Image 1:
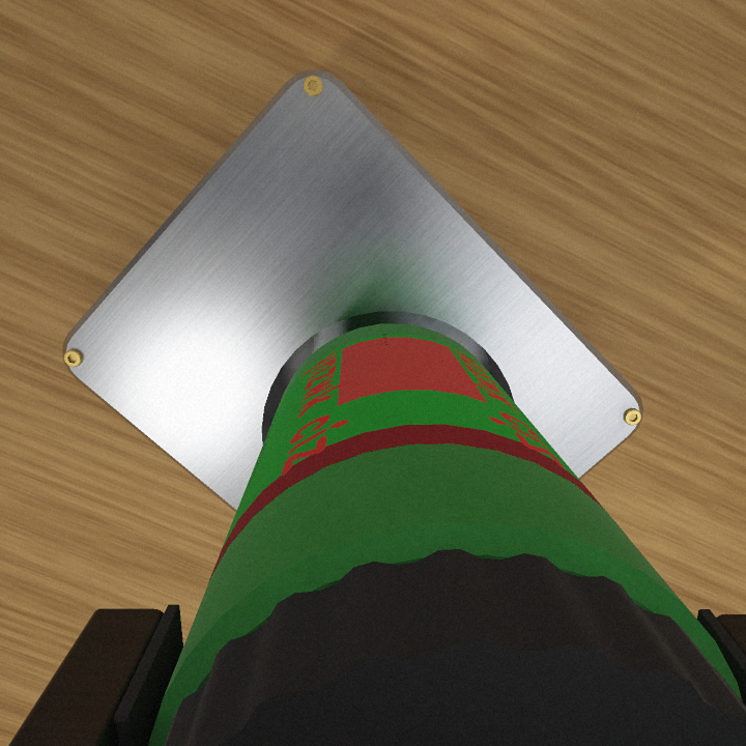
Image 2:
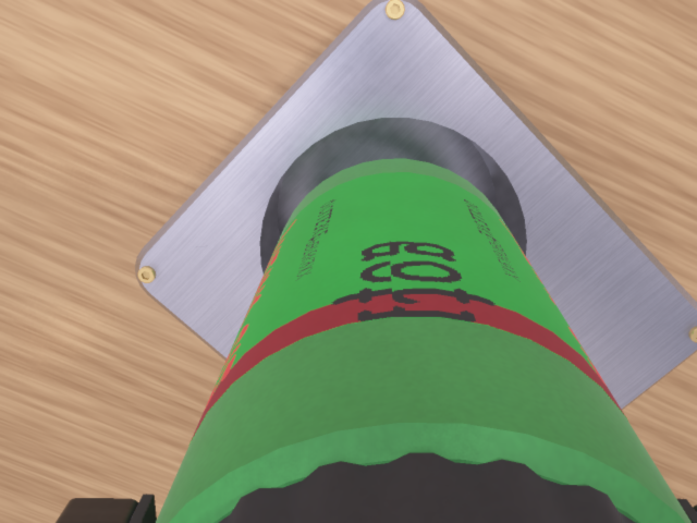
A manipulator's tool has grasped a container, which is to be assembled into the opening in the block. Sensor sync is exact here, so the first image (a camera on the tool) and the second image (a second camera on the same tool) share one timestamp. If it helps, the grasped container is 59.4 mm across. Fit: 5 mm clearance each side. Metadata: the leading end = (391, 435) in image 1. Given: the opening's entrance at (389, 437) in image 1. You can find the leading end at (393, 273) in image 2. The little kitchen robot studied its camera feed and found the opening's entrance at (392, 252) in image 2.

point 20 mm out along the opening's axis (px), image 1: (392, 468)
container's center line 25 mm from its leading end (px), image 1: (397, 472)
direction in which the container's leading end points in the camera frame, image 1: [-0.03, -0.24, 0.97]
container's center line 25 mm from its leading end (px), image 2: (396, 316)
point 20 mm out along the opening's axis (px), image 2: (397, 278)
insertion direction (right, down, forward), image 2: [0.01, -0.31, 0.95]
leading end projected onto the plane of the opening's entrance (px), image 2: (392, 265)
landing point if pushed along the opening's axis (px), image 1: (390, 425)
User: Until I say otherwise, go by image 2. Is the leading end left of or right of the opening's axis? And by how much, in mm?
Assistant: 1 mm left
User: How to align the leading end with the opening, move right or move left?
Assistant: right
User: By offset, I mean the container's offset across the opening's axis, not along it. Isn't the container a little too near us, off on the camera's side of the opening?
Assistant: No
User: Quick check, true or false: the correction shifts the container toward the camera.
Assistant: True
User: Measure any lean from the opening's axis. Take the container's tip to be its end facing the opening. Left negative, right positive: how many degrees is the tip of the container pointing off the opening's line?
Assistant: 2°
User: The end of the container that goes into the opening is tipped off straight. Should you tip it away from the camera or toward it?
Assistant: away
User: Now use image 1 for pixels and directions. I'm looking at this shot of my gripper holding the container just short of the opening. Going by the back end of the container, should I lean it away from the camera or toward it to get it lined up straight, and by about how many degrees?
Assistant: Away from the camera, 2°
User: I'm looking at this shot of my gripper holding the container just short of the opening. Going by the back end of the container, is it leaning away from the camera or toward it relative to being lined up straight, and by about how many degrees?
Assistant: Toward the camera, 2°
